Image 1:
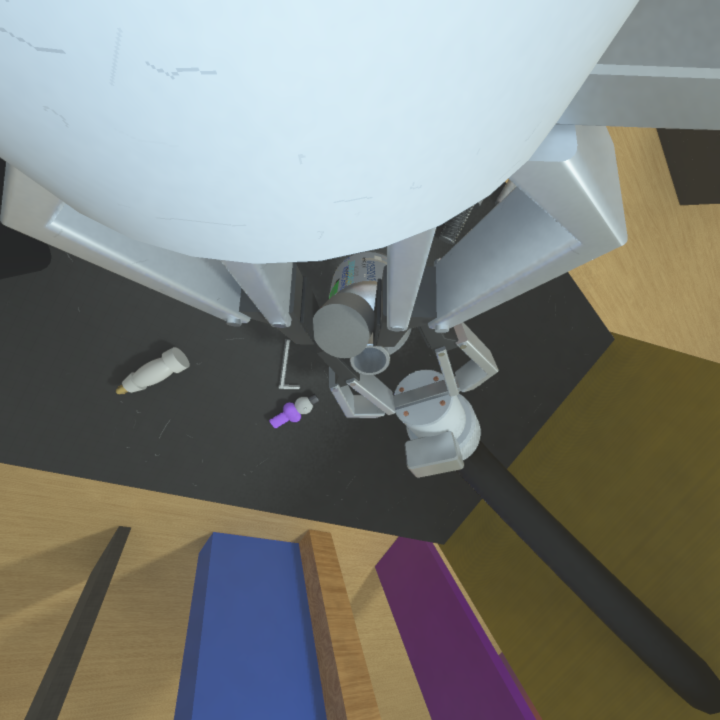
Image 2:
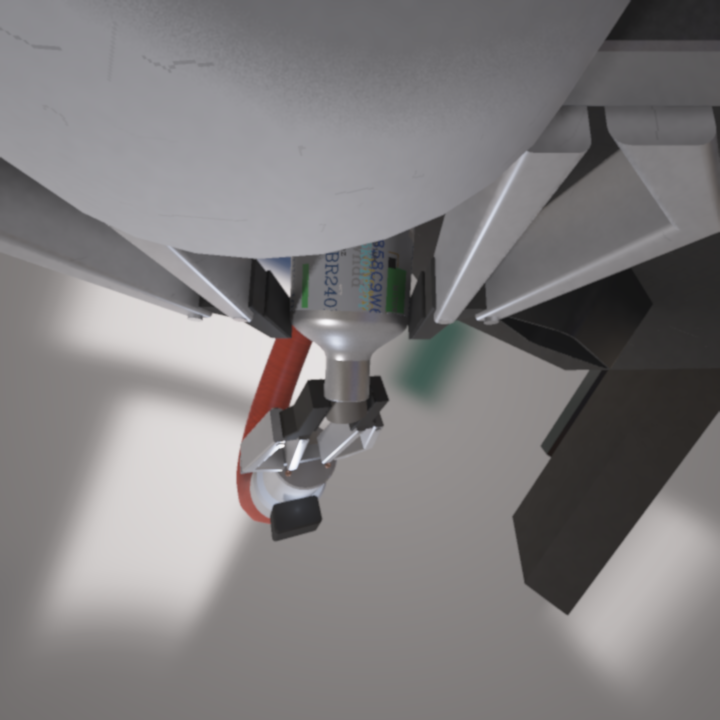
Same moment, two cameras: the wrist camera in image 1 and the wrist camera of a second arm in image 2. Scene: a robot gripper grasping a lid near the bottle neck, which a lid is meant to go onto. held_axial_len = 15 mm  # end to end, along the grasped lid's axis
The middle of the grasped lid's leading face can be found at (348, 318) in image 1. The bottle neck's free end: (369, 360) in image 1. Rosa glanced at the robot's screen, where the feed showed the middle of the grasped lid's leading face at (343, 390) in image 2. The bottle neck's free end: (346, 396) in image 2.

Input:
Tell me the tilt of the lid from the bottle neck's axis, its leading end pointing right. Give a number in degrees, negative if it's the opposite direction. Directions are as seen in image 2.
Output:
-9
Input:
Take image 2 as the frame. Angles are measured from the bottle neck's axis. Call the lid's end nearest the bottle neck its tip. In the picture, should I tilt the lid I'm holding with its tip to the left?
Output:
No
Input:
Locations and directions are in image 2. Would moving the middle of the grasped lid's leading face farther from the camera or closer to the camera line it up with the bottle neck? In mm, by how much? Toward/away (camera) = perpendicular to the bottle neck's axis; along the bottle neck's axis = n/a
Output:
closer, 29.9 mm
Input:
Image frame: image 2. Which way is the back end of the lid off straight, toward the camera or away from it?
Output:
Away from the camera, by 12°.
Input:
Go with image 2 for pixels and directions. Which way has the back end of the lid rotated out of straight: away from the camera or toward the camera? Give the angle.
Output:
Away from the camera, 12°
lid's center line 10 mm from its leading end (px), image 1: (342, 327)
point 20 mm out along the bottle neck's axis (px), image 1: (370, 387)
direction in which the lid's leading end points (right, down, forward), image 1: [0.22, -0.51, 0.83]
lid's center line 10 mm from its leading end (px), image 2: (345, 406)
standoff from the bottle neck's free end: 3.6 mm
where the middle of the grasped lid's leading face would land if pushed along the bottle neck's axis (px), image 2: (343, 384)
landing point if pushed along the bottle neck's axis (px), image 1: (349, 314)
